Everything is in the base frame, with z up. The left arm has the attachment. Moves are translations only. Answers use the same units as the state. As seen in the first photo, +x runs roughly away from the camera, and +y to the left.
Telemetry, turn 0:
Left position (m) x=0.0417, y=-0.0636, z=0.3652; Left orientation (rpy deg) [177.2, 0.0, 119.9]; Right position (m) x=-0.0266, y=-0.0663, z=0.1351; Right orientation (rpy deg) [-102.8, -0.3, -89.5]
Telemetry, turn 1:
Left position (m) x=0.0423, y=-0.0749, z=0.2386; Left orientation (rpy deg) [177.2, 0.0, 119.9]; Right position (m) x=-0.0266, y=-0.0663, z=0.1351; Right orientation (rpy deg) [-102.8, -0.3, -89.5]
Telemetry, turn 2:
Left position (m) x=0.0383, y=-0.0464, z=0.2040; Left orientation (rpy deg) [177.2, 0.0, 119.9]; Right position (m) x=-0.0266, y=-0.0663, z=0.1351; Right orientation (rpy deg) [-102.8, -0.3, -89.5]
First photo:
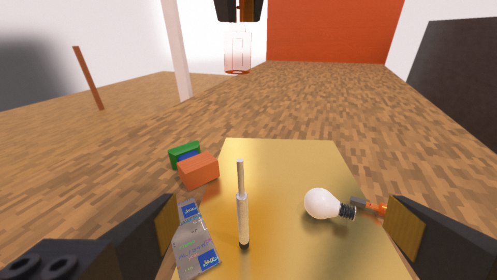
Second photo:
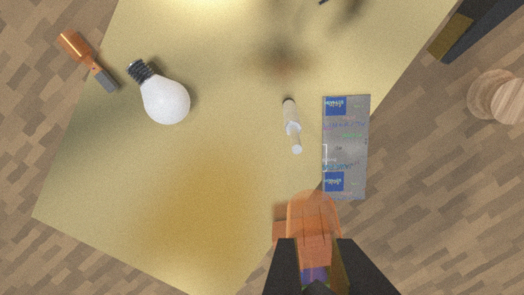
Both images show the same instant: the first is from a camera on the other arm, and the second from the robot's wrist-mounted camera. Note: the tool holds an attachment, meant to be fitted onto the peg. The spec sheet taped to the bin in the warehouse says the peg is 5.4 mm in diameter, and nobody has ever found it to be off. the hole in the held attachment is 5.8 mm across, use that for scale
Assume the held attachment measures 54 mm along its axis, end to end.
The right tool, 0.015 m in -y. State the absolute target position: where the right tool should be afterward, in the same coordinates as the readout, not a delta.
x=-0.0266, y=-0.0813, z=0.1351
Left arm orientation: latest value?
[177.2, 0.0, 119.9]
